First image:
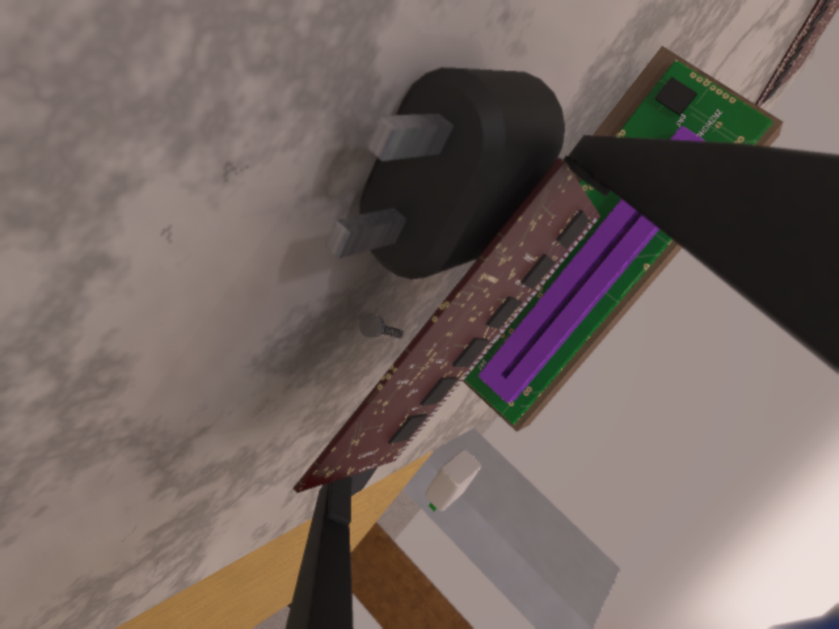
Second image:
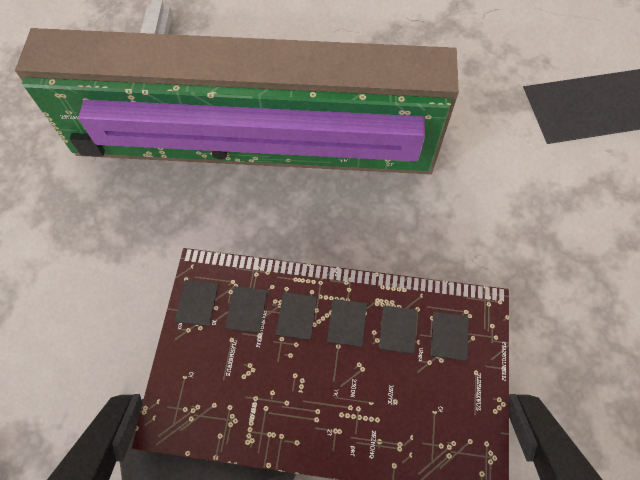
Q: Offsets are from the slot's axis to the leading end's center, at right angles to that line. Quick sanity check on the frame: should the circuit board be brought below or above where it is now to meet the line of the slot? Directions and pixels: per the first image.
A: Above
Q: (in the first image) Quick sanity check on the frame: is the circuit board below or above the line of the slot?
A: Below
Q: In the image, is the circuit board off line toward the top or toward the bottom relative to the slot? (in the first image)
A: Toward the bottom
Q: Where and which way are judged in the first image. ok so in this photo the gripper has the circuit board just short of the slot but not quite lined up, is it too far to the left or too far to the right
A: too far to the left
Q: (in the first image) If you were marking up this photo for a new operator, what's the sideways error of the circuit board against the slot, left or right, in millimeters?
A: Left, 20.9 mm
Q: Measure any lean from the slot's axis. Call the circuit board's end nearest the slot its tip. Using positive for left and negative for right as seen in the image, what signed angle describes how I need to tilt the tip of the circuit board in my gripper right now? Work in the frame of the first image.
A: -2°
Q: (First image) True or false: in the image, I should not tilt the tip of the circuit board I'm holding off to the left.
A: True
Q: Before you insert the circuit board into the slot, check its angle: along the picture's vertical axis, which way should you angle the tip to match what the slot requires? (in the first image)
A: Up
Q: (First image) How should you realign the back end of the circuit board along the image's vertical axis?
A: Tilt it down
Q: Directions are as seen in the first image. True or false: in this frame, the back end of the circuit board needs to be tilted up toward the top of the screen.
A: False
